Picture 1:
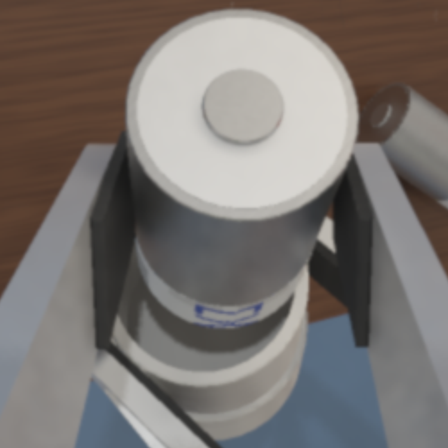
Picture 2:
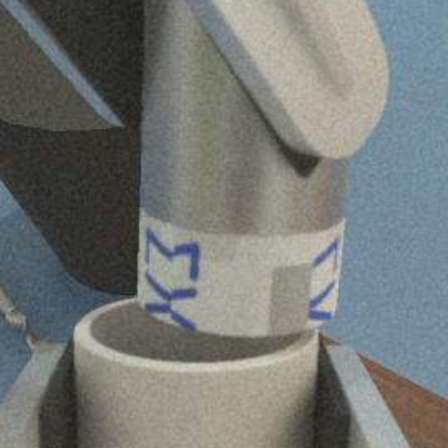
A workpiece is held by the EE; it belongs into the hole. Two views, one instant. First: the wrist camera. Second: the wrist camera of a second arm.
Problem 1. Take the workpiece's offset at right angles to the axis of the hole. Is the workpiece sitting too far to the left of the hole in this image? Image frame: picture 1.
No
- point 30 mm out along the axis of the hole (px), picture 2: (197,145)
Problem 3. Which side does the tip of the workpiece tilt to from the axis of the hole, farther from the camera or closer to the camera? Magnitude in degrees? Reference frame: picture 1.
1 degree farther
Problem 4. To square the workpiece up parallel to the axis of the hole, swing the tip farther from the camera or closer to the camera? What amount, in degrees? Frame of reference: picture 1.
1 degree closer
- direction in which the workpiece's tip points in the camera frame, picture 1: [-0.07, 0.44, 0.89]
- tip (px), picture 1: (222,243)
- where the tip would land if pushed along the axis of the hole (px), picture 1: (222,250)
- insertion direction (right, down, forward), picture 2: [0.00, 0.96, 0.29]
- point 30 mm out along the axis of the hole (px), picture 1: (198,227)
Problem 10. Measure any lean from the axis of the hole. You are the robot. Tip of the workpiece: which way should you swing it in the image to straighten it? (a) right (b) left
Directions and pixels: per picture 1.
a
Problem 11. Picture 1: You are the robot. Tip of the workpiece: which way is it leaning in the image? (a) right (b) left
b
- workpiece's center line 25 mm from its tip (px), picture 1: (229,198)
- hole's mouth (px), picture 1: (204,279)
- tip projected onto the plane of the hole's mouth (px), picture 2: (236,324)
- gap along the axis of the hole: 4.0 mm
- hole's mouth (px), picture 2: (196,326)
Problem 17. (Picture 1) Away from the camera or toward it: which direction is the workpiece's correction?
Toward the camera.
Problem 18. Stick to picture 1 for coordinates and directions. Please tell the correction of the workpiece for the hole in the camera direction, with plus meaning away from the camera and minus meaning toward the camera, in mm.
-5.5 mm
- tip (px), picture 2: (236,301)
